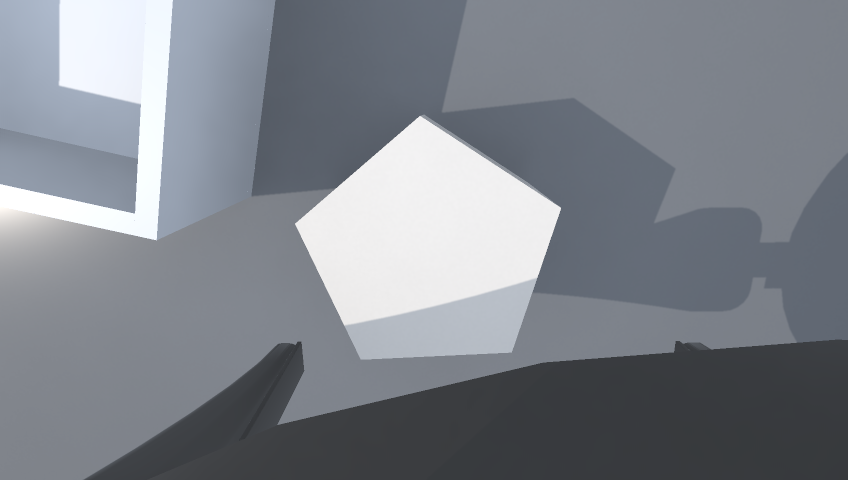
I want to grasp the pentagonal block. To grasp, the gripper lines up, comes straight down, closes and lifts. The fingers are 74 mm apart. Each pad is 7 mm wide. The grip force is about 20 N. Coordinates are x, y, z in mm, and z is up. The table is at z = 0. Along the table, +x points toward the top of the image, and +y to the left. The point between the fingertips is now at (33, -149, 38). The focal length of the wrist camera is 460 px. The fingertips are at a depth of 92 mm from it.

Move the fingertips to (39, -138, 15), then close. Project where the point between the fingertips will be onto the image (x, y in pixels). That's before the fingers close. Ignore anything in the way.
(430, 287)

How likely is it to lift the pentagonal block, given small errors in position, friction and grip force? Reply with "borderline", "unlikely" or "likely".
likely

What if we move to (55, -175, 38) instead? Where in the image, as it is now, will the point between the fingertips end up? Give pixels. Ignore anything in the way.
(630, 249)
